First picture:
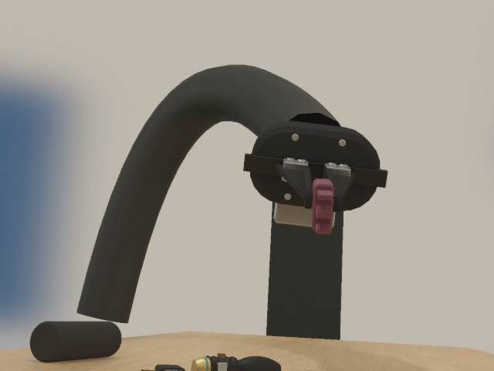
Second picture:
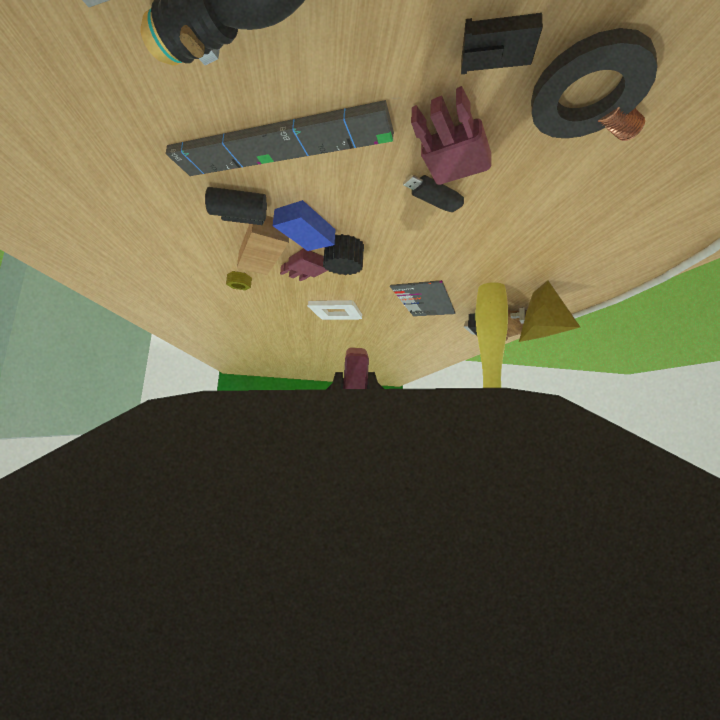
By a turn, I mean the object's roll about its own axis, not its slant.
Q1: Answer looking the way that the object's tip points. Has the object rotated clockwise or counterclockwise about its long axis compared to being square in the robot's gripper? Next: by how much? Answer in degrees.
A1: clockwise, 4°
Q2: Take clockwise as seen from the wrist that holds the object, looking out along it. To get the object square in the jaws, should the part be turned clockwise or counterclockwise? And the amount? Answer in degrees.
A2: counterclockwise, 4°
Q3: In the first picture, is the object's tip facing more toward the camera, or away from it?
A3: toward
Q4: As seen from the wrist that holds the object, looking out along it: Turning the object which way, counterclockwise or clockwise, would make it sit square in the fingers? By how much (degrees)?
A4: counterclockwise, 4°
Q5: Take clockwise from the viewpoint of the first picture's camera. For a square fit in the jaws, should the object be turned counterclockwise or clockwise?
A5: clockwise
